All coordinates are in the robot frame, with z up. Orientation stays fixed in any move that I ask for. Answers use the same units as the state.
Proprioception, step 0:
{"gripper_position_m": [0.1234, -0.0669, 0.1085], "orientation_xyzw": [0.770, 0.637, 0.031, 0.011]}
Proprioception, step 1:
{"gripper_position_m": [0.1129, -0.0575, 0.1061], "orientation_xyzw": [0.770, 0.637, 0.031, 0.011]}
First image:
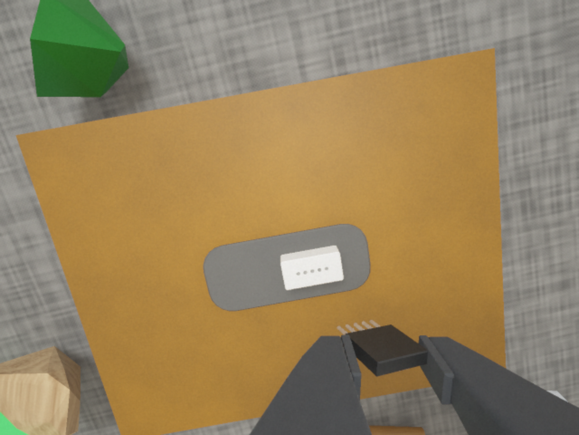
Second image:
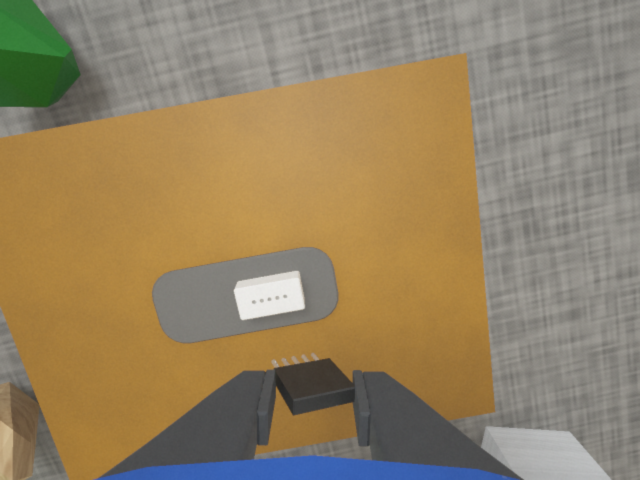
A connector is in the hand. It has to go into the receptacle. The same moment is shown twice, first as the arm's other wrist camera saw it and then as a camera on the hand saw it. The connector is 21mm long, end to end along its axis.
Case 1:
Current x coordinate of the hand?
0.1129
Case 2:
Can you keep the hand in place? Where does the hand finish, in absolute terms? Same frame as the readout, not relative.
[0.1129, -0.0575, 0.1061]
